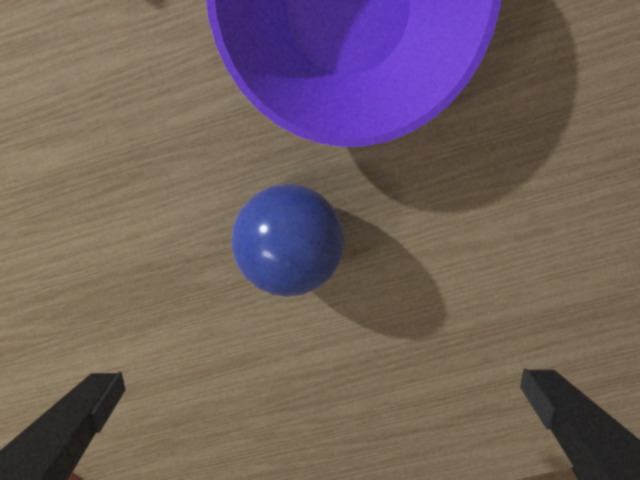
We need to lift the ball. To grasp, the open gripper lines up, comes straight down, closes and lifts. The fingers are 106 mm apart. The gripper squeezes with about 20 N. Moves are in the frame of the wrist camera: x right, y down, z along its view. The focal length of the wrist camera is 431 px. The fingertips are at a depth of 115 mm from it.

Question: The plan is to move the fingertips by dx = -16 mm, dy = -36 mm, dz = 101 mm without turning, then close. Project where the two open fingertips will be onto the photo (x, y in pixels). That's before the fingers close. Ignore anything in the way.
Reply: (183, 242) and (395, 240)

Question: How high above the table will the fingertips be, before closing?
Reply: 31 mm

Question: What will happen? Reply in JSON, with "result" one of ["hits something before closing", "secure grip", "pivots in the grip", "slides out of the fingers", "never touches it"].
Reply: {"result": "secure grip"}
